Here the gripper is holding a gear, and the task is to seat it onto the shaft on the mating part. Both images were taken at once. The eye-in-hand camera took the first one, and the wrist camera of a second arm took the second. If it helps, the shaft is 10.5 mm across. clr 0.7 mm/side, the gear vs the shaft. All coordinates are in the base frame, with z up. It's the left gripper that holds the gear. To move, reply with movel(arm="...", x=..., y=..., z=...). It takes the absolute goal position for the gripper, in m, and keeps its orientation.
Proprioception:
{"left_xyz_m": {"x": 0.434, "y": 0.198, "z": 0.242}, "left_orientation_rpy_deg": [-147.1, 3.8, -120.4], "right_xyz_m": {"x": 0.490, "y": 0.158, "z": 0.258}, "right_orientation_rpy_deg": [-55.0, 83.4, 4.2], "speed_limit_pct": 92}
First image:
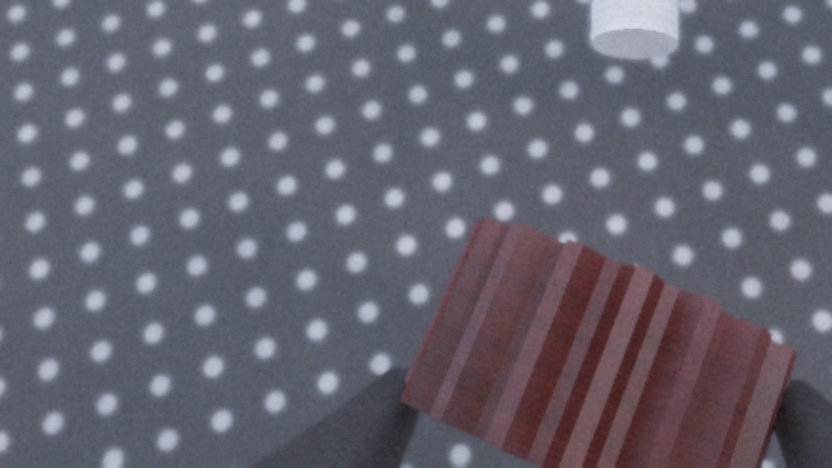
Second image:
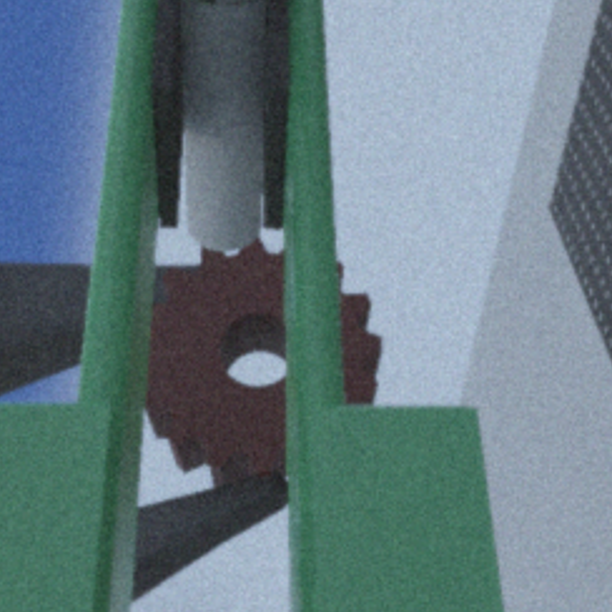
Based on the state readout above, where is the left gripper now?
{"x": 0.434, "y": 0.198, "z": 0.242}
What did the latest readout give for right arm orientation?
[-55.0, 83.4, 4.2]
